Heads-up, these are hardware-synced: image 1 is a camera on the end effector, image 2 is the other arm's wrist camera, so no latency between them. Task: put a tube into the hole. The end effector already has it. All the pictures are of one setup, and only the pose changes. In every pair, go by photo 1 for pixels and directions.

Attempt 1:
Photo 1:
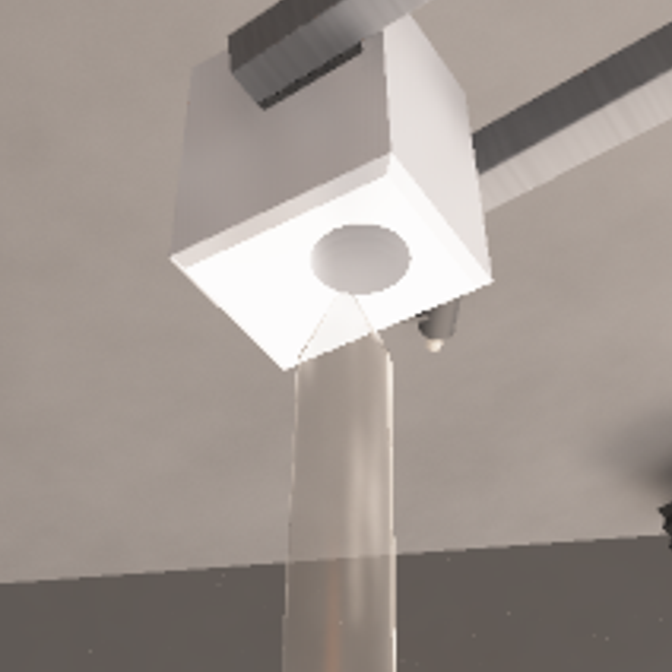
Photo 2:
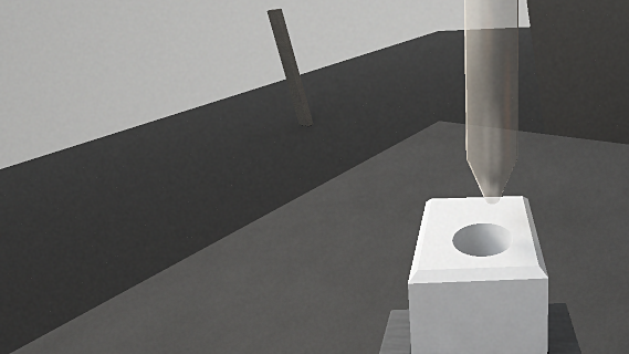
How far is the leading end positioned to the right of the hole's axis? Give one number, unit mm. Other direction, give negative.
-1.9
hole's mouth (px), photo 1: (360, 260)
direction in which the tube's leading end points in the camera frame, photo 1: [0.00, -0.67, 0.74]

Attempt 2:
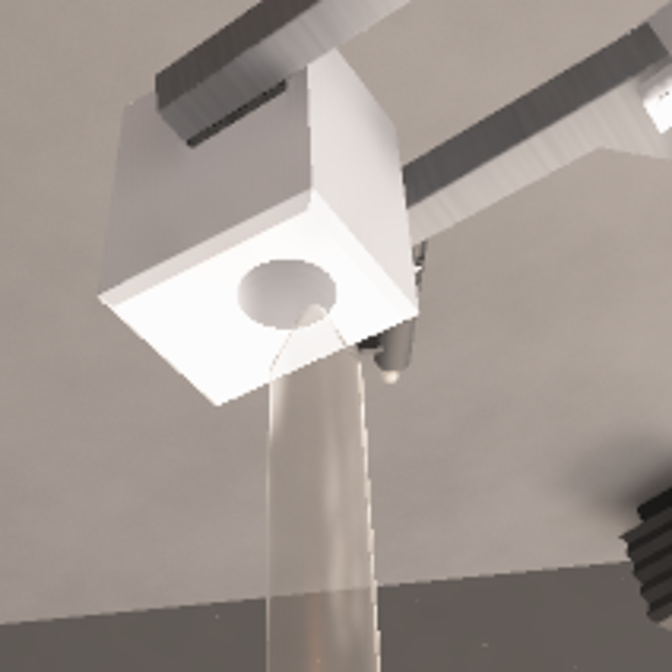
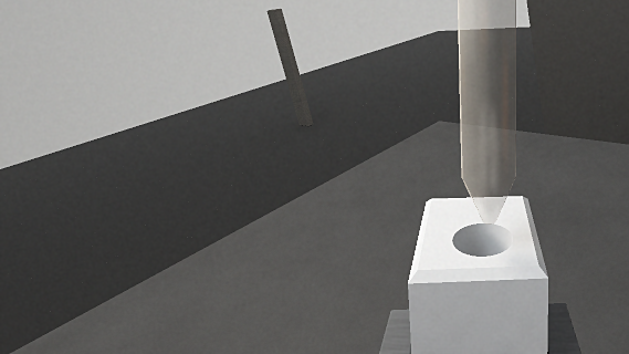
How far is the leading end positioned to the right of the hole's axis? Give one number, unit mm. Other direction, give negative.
3.0
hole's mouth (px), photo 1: (286, 294)
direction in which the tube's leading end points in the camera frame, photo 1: [-0.05, -0.64, 0.76]
